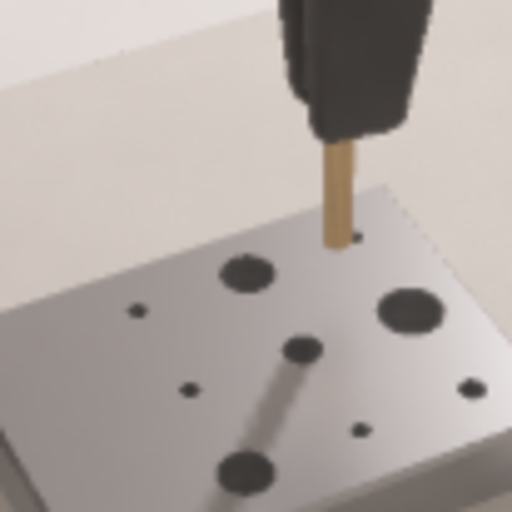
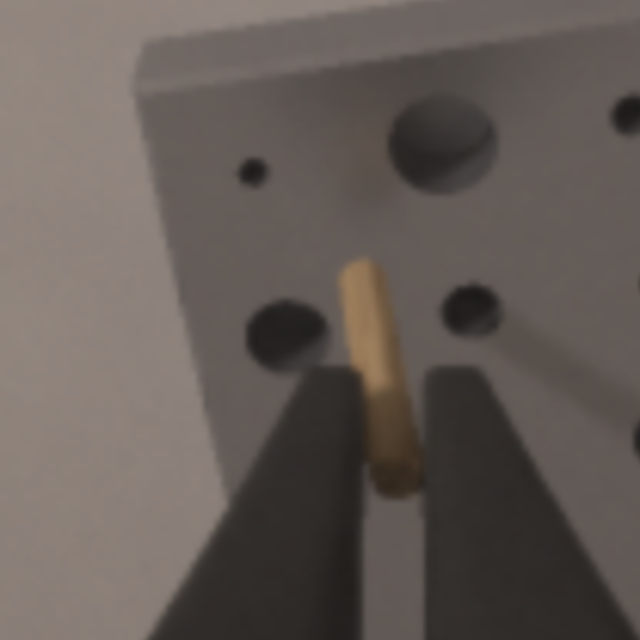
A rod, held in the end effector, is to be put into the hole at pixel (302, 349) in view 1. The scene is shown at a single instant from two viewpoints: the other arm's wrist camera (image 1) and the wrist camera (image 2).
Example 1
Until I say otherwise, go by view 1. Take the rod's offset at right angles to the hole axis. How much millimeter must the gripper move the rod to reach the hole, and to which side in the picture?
4.5 mm to the left

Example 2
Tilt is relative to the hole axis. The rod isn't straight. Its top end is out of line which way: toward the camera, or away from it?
toward

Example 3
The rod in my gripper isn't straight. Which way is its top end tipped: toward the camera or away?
Toward the camera.

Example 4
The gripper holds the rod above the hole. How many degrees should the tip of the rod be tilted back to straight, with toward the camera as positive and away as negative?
+6°

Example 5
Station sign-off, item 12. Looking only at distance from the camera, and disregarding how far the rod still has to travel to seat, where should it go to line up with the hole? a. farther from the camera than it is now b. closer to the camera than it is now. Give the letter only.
b
